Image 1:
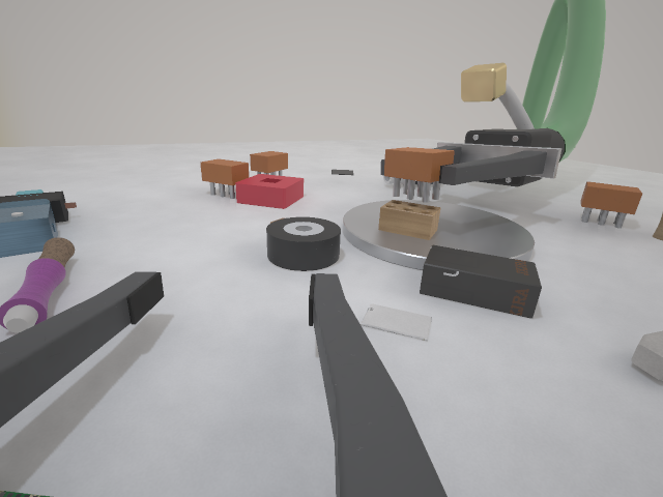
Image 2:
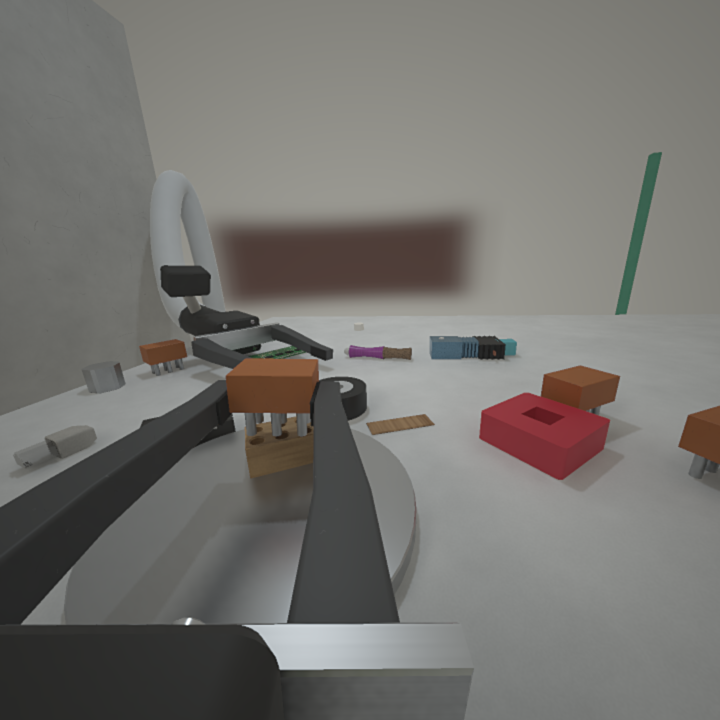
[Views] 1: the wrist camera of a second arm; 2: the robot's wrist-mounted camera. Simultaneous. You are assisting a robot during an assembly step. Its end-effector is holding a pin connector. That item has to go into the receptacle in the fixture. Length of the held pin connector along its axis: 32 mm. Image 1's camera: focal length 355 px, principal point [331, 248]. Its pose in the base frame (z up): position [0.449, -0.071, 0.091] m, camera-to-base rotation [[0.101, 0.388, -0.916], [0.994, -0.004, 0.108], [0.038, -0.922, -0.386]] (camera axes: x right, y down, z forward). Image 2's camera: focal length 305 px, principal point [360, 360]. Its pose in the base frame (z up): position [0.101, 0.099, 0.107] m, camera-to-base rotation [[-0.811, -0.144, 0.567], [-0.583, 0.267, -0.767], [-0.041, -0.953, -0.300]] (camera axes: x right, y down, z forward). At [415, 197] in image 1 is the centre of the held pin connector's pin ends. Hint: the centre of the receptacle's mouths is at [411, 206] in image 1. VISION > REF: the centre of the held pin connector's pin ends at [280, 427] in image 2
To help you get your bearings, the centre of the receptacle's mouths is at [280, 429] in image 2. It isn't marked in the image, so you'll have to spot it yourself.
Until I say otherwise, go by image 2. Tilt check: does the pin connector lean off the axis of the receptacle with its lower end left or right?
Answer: left

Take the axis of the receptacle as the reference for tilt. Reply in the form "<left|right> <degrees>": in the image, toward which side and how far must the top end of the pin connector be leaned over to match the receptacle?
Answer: left 3

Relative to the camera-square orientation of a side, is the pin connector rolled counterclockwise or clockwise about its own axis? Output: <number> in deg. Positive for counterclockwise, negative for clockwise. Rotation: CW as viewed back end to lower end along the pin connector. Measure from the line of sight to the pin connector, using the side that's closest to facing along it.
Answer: -15

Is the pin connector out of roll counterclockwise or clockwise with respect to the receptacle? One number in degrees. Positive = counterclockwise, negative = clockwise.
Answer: -19

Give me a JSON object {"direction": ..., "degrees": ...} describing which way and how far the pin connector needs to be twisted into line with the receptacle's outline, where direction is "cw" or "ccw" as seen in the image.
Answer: {"direction": "ccw", "degrees": 19}

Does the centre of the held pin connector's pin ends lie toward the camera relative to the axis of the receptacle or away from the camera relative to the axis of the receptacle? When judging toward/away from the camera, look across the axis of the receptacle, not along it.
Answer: toward
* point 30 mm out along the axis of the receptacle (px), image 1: [416, 162]
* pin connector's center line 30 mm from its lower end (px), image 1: [418, 153]
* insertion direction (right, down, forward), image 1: [-0.04, 0.92, 0.39]
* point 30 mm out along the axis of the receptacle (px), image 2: [273, 375]
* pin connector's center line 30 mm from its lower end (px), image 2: [276, 370]
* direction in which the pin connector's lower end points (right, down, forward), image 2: [-0.02, 0.96, 0.29]
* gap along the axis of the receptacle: 5.1 mm
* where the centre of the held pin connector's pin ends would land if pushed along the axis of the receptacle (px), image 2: [281, 436]
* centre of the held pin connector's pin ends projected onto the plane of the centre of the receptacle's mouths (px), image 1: [414, 204]
